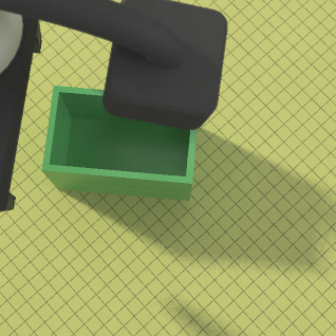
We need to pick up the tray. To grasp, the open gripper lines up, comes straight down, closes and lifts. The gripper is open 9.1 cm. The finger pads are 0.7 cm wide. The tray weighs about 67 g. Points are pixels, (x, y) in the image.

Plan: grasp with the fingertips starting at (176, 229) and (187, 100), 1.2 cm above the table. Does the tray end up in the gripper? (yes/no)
yes
